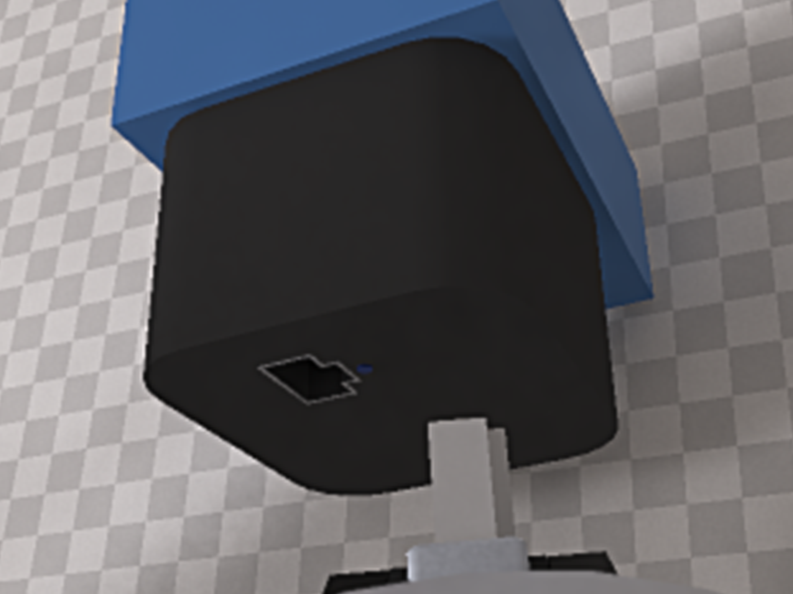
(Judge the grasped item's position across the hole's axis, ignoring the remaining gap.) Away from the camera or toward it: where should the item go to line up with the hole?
Away from it
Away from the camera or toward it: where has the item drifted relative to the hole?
Toward it
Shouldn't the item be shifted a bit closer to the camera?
No
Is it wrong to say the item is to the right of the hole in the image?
No
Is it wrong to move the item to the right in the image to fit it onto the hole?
Yes
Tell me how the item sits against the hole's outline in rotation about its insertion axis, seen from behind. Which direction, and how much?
Clockwise, 21 degrees
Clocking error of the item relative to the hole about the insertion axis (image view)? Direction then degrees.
CW 21 deg
